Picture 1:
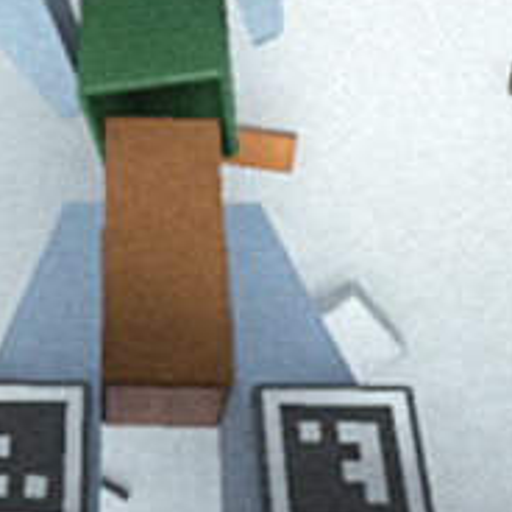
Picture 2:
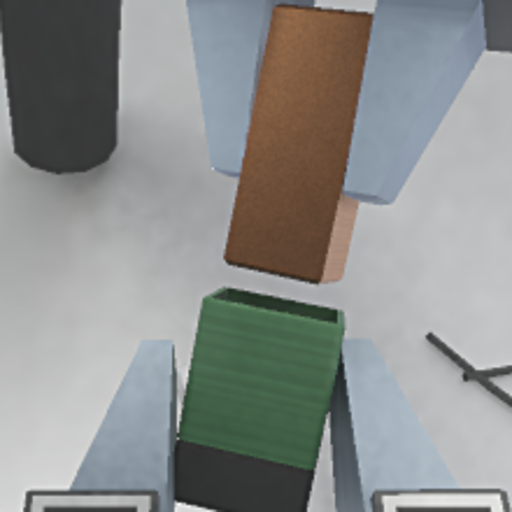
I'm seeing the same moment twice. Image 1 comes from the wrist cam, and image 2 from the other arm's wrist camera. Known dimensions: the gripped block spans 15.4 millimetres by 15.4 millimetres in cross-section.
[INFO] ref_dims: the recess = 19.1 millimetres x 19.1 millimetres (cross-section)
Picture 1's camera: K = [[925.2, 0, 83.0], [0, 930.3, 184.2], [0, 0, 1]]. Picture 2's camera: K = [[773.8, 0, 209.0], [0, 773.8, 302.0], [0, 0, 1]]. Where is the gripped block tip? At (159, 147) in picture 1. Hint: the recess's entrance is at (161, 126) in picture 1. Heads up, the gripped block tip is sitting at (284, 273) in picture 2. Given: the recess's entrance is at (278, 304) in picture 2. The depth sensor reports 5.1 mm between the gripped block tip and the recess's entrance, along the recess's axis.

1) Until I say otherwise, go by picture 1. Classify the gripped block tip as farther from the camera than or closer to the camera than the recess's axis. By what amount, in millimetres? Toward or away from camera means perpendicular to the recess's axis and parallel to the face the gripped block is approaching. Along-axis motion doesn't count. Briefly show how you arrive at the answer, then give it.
Picture 1: tip at (159, 147), recess at (161, 126)
Picture 2: tip at (284, 273), recess at (278, 304)
Let g be the gap along the axis, d the offset away from picture 1's camera, and s the offset to the right in picture 1
s ≈ -0.4 mm
In picture 1 it looks 2.9 mm out along the axis: 0.81 g + 0.59 d = 2.9
In picture 2 it looks 4.8 mm out along the axis: 0.99 g + 0.11 d + 0.02 s = 4.8
Solving: g = 5.1 mm, d = -2.1 mm
=> closer, 2.1 mm
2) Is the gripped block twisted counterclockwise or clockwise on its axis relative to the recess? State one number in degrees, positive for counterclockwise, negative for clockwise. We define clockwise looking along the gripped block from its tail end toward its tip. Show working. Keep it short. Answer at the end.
Across its tip, its midline runs from (111, 146) to (207, 148)
Matched to the recess, that would run from (112, 152) to (207, 142)
So it's rolled about 12° clockwise
=> -12
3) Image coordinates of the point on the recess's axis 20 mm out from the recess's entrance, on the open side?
(164, 244)
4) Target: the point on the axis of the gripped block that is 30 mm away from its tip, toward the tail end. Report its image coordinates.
(162, 342)
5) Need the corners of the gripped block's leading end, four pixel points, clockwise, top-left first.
(111, 117), (212, 118), (203, 174), (111, 173)
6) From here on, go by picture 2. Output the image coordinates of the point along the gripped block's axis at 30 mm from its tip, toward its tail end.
(324, 80)
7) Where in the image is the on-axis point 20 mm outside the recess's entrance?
(303, 179)
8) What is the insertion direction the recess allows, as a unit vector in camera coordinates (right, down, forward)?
[-0.18, 0.97, 0.13]
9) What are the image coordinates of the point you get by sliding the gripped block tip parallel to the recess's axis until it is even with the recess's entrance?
(277, 305)
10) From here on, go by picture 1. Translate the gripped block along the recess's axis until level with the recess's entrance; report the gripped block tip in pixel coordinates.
(158, 119)
